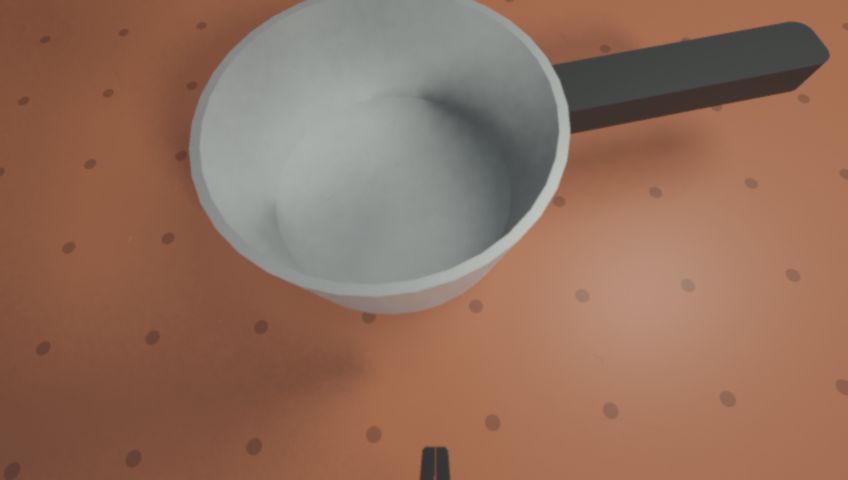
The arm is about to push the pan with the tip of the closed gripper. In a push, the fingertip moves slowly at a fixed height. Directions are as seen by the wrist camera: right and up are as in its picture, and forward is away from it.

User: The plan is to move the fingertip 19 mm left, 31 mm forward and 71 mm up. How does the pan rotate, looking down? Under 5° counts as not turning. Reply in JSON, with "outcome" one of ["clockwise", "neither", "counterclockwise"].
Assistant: {"outcome": "clockwise"}

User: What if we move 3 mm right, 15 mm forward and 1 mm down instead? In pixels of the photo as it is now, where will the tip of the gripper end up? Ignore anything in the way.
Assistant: (443, 432)

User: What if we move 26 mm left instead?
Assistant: (347, 450)

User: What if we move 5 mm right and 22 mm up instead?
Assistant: (451, 377)
